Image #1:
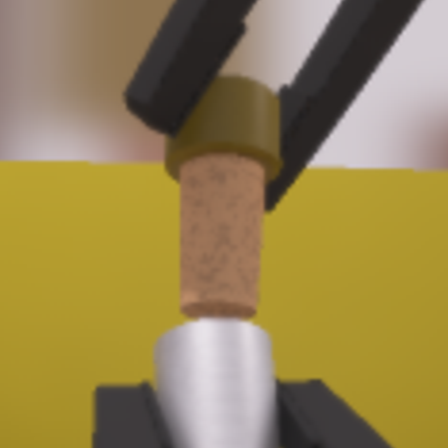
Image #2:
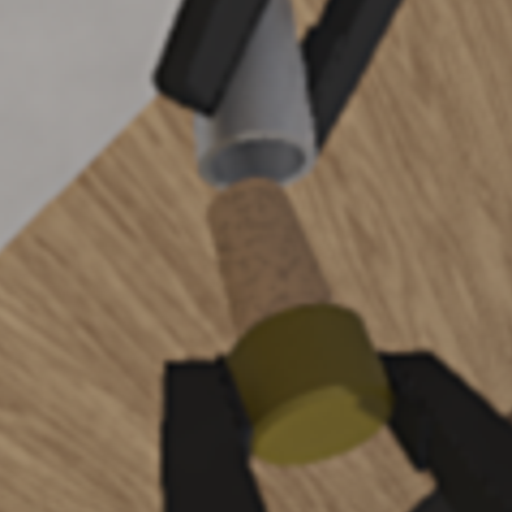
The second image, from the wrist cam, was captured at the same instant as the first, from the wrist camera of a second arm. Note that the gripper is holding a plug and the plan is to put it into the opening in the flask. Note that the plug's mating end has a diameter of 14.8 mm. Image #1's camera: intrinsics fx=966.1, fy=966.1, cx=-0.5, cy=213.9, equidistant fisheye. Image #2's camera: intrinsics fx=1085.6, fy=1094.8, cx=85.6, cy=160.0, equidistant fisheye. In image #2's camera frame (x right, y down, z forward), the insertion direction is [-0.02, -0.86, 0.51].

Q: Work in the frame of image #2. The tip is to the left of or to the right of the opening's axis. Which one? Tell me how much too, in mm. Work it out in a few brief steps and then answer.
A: Tip at (246, 206), opening at (257, 163)
Gap along the axis ≈ 7.7 mm
Pushed straight in, it lands at (242, 163)
Its miss has a component of 14.6 px left
Scale that way ≈ 6.32 px/mm
Offset = 14.6 / 6.32 = 2.3 mm
So: Left, 2.3 mm
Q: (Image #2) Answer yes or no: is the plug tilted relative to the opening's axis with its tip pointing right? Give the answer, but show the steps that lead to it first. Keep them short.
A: Tip at (246, 206)
30 mm back along its center line: (303, 370)
If it were straight, that would be at (264, 393)
The difference has a component of 40.2 px right
At about 7.12 px/mm, that's 40.2 / 7.12 = 5.6 mm
Its back end leans asin(5.6 / 30) = 11° that way, so its tip points left
So: No
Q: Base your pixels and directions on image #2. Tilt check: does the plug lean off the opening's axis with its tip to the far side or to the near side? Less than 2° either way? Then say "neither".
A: Far side
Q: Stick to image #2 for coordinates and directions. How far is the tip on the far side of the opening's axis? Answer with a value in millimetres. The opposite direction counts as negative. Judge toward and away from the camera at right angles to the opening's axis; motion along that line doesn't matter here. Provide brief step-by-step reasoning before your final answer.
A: Image #2: tip at (246, 206), opening at (257, 163)
Image #1: tip at (218, 312), opening at (212, 348)
Let g be the gap along the axis, d the offset away from image #2's camera, and s the offset to the right in image #2
s ≈ -2.3 mm
In image #2 it looks 6.3 mm out along the axis: 0.87 g + 0.5 d = 6.3
In image #1 it looks 1.4 mm across the axis (right is positive): -0.94 d - 0.34 s = 1.4
Solving: g = 7.6 mm, d = -0.7 mm
So: -0.7
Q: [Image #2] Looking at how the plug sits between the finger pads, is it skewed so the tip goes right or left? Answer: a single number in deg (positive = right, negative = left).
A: -9
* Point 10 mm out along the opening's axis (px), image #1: (209, 294)
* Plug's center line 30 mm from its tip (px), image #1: (222, 148)
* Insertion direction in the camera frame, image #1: [-0.06, 0.81, -0.58]
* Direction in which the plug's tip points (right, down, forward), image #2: [-0.17, -0.72, 0.67]
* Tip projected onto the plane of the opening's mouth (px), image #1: (221, 353)
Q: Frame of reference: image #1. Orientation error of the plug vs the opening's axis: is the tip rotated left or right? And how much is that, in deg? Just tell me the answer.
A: Left, 6°
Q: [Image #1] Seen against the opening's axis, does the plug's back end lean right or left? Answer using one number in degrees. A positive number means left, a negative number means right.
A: -6
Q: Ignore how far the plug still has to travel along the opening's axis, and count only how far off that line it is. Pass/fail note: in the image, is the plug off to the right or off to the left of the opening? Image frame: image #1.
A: Off to the right
